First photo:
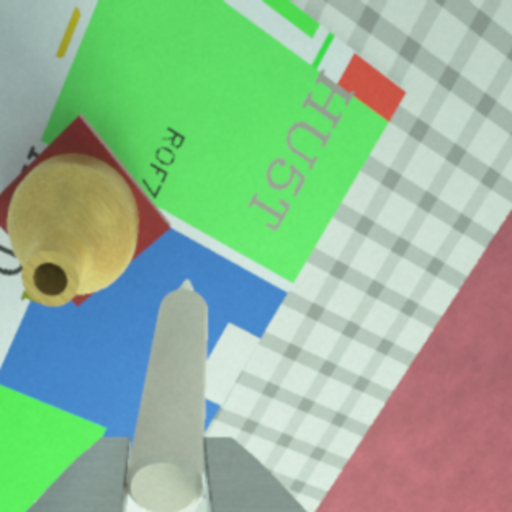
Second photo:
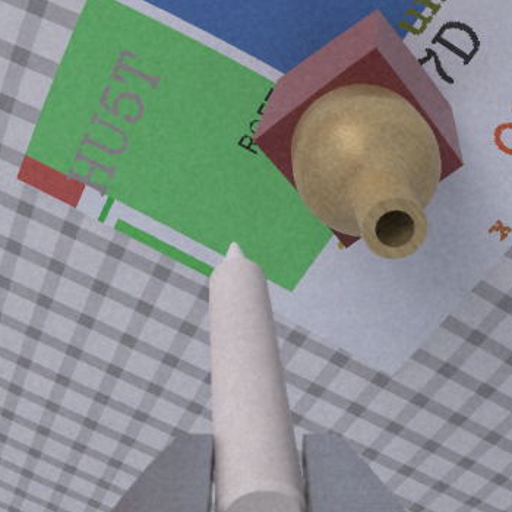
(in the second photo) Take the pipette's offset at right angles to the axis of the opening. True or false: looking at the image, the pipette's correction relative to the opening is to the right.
True
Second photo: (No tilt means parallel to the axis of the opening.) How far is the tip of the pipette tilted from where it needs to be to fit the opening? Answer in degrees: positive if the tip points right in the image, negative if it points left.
-4°
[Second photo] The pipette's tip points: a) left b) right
a
